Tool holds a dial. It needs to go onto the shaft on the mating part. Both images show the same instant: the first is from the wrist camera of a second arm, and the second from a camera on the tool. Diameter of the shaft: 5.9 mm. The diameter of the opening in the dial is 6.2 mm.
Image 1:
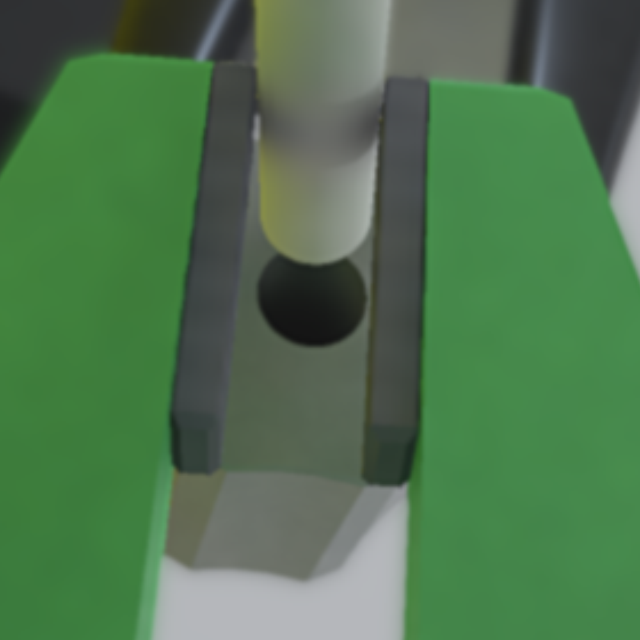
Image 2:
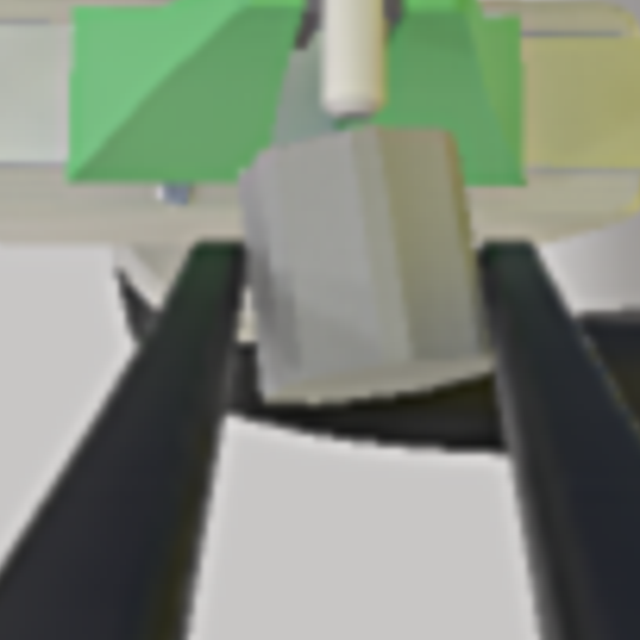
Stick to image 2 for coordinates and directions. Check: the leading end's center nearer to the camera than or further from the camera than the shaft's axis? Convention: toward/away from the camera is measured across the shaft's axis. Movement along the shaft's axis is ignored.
Further
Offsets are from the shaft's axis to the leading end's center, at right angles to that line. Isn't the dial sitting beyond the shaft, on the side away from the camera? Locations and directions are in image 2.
Yes
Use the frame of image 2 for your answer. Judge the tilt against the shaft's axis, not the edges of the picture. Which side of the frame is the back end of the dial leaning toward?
Right
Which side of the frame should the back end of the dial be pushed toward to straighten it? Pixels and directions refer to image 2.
Left
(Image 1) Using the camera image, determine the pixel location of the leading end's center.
[312, 295]
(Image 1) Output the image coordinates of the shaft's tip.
[315, 223]
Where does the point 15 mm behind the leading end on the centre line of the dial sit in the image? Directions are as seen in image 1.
[276, 386]
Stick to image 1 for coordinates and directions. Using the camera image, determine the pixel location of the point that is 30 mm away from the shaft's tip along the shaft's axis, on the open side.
[308, 418]
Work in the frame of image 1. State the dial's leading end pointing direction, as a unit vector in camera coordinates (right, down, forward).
[0.20, -0.46, -0.87]
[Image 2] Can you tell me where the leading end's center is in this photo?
[350, 159]
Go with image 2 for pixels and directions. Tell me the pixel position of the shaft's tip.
[354, 117]
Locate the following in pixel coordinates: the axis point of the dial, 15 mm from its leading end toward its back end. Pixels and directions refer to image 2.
[372, 310]
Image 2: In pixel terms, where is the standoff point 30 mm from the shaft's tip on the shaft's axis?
[353, 433]
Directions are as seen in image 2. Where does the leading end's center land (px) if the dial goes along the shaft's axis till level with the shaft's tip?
[350, 124]
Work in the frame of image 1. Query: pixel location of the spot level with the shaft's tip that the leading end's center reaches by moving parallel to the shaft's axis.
[313, 267]
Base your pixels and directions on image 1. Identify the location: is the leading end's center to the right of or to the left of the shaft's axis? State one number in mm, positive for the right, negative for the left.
0.0
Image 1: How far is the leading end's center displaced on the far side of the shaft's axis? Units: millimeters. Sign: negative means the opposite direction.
-2.6
